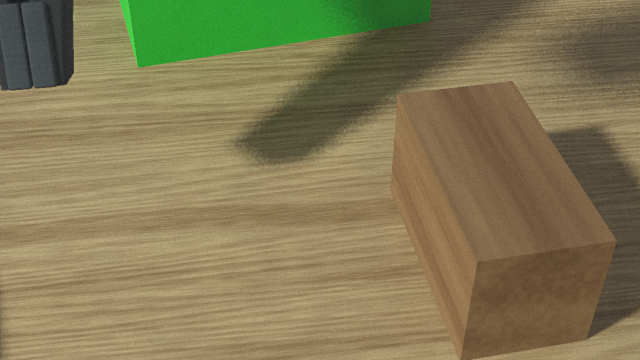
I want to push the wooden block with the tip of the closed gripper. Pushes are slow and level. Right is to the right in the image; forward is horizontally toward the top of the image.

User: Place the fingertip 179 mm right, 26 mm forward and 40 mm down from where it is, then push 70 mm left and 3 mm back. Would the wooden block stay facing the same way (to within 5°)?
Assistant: No.
